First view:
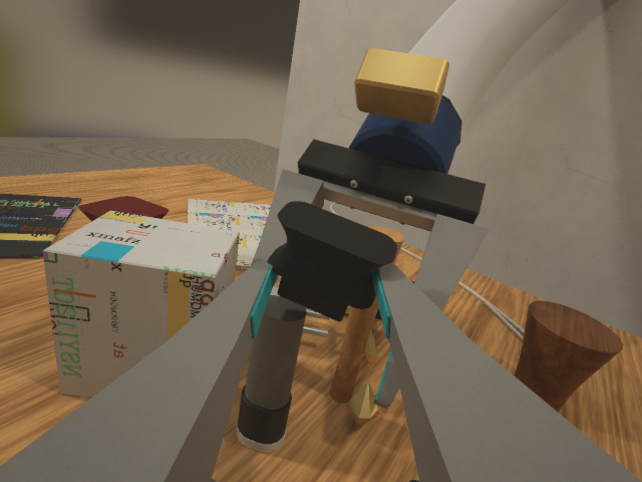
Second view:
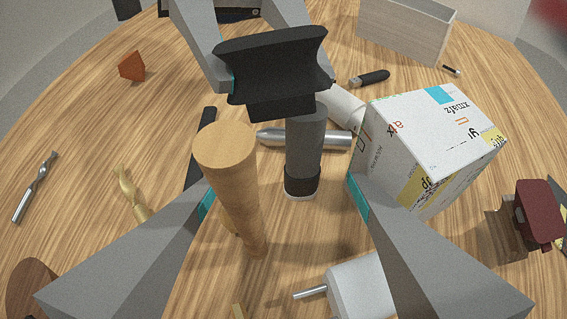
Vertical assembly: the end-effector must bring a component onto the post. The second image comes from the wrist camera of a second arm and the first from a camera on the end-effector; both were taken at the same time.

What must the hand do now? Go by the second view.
Tilt the component's tail end 9° right and 10° closer to the camera, pivoting on its bottom. Shift the component 11 mm right and 7 mm farther from the camera. Then slide it straight on.

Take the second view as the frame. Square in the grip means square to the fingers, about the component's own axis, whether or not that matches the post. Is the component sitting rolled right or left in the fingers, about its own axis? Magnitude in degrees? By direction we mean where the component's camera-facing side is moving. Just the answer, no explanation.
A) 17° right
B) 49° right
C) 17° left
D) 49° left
C
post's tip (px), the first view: (281, 307)
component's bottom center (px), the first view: (316, 291)
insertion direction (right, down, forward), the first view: [-0.18, 0.91, 0.38]
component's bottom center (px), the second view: (282, 105)
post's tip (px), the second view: (306, 110)
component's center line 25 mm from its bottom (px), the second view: (271, 49)
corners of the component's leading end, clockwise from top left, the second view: (252, 98), (309, 89), (317, 113), (250, 124)
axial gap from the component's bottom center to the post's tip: 8 mm
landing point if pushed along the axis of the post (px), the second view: (282, 119)
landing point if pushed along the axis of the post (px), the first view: (313, 309)

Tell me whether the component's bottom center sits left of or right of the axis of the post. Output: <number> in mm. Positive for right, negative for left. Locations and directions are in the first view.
13

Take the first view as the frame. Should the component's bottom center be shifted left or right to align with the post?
left

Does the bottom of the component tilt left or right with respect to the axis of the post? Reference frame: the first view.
left
